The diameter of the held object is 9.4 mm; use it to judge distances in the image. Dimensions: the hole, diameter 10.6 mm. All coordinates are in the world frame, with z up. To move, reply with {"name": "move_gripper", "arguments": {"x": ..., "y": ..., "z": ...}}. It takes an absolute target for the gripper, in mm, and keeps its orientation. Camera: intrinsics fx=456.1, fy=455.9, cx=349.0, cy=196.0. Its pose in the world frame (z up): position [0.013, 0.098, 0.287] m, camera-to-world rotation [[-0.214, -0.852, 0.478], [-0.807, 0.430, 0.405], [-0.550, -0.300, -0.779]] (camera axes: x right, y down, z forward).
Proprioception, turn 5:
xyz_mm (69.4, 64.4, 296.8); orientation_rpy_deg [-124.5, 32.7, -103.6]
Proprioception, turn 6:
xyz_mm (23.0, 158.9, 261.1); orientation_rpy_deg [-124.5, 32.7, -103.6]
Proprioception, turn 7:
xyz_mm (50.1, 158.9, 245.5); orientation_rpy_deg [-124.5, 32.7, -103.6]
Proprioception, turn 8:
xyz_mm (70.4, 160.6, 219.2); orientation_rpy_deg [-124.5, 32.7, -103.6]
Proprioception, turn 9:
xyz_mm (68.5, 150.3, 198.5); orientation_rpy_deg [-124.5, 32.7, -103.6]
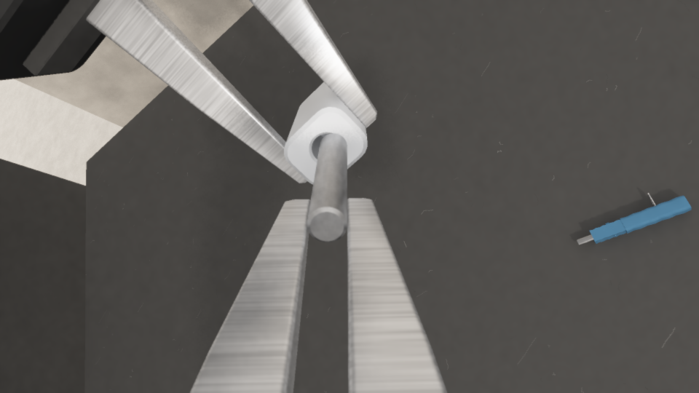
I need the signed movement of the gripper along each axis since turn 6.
(45.5, -8.6, -62.6)
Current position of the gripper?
(68.5, 150.3, 198.5)
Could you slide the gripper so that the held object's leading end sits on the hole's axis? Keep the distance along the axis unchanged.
{"name": "move_gripper", "arguments": {"x": 68.2, "y": 153.0, "z": 199.0}}
